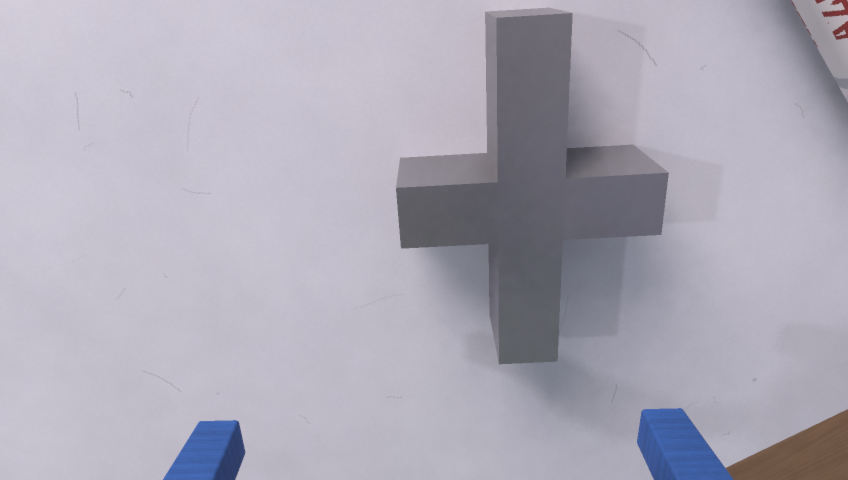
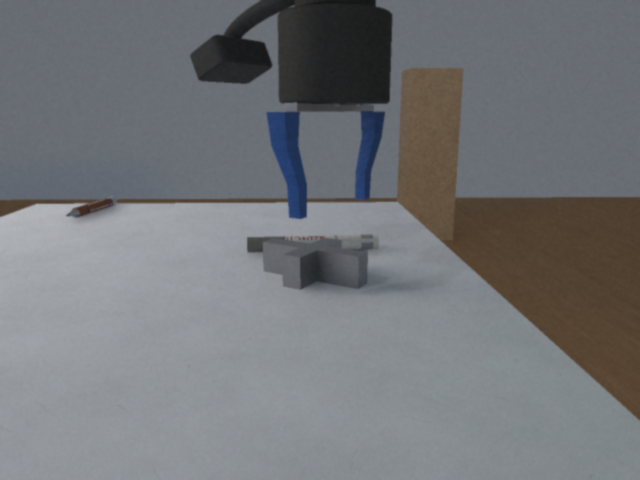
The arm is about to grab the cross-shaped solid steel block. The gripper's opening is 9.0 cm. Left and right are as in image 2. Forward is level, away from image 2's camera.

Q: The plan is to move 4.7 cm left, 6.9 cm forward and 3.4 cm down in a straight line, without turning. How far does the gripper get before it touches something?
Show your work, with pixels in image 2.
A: Path of the gripper's tip: (333, 207) to (281, 229)
Height above the table: 7.2 cm to 3.8 cm
Nothing is in the way.
Answer: All the way
